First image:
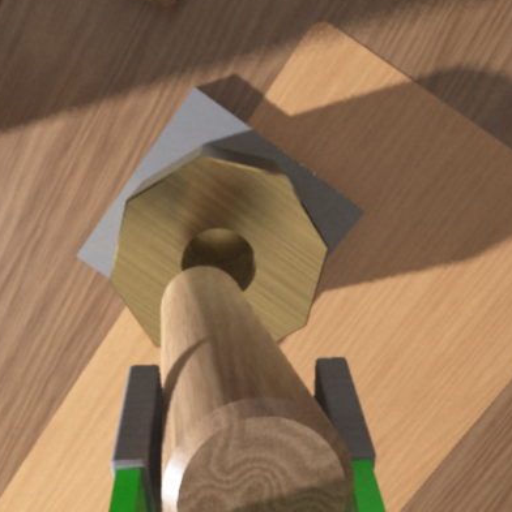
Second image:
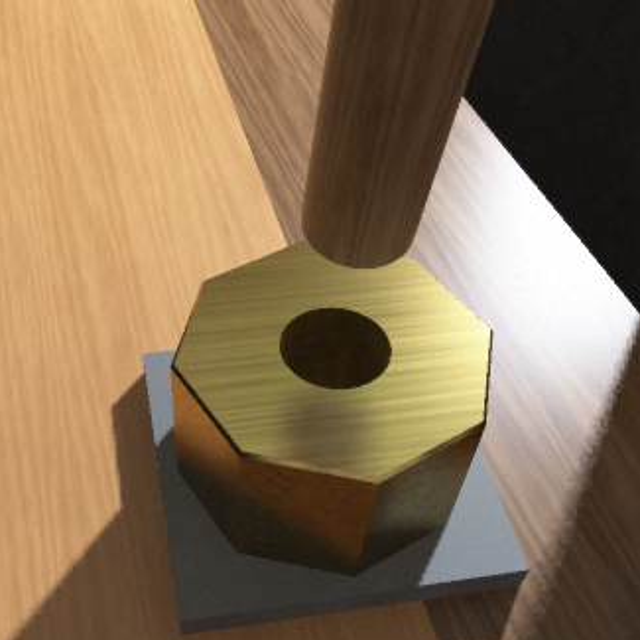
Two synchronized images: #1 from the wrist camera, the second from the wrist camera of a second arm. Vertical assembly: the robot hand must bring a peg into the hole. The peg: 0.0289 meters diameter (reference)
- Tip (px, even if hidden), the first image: (202, 305)
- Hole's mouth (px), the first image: (218, 265)
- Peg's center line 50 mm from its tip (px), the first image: (217, 353)
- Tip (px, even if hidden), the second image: (357, 227)
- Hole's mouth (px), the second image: (335, 346)
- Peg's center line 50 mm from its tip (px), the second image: (399, 55)
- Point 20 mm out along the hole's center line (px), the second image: (343, 293)
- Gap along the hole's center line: 36 mm
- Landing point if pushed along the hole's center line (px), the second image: (340, 331)
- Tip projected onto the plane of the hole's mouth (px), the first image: (205, 271)
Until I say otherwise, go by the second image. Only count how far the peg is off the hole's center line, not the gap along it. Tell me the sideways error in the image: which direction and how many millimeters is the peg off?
Right, 1 mm
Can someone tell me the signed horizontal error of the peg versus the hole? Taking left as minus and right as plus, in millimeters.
+1 mm
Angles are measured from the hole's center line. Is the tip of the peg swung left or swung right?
It's swung left.
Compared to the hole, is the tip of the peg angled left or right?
Left.
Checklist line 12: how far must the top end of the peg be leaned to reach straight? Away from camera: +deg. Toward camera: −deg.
10°
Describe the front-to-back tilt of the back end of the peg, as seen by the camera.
Leaning toward the camera
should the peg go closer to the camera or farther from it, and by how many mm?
closer to the camera, 6 mm
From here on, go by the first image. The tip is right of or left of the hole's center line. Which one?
Left
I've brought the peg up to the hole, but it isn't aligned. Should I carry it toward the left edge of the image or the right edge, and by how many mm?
The right edge, 6 mm
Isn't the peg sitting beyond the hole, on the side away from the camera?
Yes
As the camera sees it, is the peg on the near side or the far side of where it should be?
the far side
